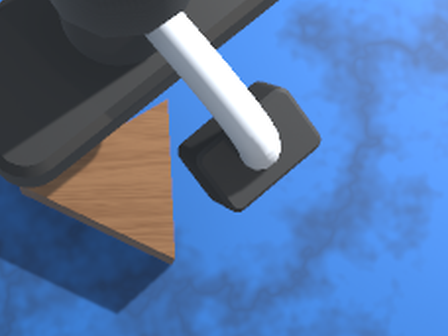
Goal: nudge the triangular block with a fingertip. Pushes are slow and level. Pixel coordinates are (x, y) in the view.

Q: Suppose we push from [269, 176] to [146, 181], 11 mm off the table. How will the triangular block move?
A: It slides along with almost no turn.
